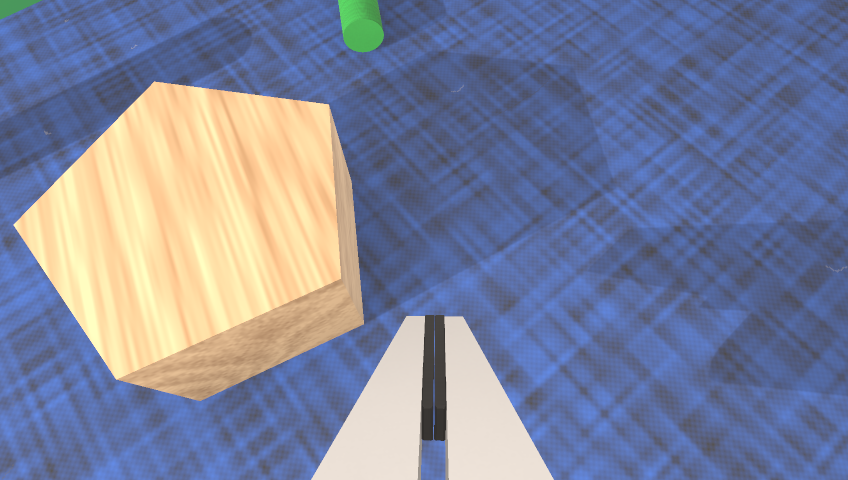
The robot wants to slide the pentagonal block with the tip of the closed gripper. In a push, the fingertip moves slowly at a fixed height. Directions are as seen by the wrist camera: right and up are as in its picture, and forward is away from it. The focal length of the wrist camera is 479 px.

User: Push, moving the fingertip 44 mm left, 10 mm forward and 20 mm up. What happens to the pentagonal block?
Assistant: It slides along with almost no turn.
